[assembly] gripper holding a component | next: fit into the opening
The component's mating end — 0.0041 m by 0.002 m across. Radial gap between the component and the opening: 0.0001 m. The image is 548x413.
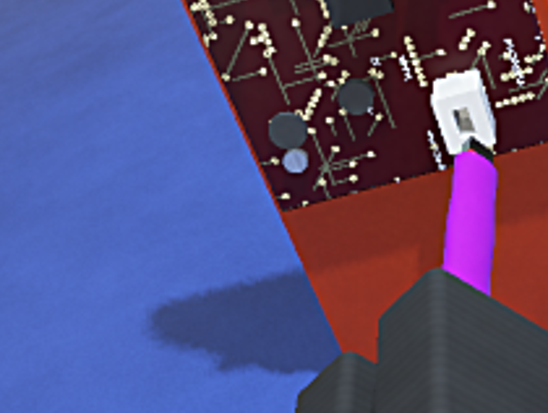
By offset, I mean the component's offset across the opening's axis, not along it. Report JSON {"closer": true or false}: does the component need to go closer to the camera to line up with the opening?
{"closer": true}

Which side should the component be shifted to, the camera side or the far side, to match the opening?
The camera side, 0.7 mm.

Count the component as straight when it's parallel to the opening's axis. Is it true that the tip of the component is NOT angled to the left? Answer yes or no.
yes

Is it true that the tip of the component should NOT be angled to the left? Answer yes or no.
no

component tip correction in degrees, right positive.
-3

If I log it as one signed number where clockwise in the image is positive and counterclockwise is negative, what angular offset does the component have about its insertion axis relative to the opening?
-34°

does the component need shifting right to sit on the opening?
no

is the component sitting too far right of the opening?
yes
